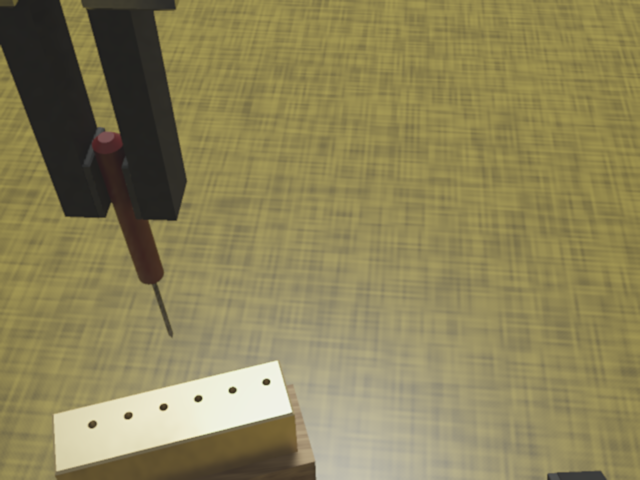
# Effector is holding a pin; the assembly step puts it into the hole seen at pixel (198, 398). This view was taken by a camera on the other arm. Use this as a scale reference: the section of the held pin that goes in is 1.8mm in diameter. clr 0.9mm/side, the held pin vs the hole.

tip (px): (172, 338)
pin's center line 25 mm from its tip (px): (158, 296)
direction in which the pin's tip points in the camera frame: [0.03, 0.63, 0.77]
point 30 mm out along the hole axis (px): (186, 352)
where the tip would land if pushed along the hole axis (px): (183, 379)

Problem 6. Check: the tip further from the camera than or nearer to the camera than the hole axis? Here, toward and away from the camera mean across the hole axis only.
further

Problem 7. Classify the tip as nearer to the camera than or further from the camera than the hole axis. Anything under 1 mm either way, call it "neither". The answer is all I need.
further

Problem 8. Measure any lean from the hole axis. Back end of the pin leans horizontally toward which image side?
Left

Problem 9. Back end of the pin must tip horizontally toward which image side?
Right

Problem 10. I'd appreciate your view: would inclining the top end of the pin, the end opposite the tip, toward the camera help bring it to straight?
No
